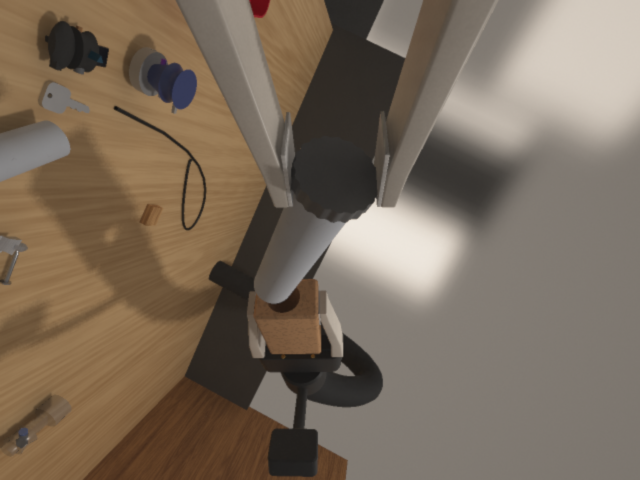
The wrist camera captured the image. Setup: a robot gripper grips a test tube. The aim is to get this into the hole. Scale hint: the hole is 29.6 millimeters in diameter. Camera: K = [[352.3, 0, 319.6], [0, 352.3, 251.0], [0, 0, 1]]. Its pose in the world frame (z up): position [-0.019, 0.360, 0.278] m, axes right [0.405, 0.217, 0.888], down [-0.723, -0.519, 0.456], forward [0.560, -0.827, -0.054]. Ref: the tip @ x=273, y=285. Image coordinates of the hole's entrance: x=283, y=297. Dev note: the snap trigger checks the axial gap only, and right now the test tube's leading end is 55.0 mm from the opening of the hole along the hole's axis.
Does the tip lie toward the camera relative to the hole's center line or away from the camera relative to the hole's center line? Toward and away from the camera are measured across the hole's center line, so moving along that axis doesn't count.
Toward
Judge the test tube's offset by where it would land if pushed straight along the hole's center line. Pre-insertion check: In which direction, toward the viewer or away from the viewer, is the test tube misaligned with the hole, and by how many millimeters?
Toward the viewer, 16.4 mm
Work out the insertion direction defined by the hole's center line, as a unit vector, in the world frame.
[0.08, -0.97, 0.23]
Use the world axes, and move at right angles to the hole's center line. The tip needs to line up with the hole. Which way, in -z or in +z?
-z
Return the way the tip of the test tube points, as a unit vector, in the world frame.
[0.09, -0.99, -0.13]
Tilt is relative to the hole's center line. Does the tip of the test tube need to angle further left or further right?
Further right
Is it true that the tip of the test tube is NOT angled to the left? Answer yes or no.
no
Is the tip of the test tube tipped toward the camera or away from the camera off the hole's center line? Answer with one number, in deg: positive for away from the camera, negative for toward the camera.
+14.8
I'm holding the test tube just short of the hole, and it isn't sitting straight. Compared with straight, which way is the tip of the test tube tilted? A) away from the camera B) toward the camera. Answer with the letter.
A
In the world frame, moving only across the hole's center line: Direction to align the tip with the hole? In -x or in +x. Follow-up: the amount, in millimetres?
+x, 15.5 mm
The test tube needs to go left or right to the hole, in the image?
Right
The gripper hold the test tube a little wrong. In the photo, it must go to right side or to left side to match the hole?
Right side
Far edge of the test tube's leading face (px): x=269, y=268
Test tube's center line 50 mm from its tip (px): x=288, y=259
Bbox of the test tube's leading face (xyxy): [255, 268, 289, 301]
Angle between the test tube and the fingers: 21.0°
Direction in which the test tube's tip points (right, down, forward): [-0.29, 0.39, 0.87]
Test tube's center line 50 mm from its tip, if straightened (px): x=261, y=245
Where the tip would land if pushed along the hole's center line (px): x=282, y=315
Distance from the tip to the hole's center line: 17.1 mm
